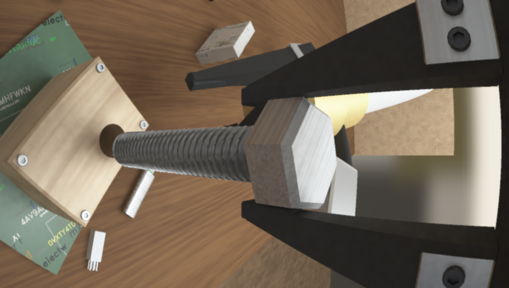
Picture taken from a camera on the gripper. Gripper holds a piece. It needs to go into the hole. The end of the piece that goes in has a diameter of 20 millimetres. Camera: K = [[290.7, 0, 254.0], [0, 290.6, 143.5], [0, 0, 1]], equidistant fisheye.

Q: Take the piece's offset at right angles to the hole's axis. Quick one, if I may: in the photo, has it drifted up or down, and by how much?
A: Down, 5.0 mm
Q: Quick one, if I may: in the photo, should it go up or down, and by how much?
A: Up, 5.0 mm
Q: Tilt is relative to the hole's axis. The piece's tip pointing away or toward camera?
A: away
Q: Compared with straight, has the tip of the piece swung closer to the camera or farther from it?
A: farther
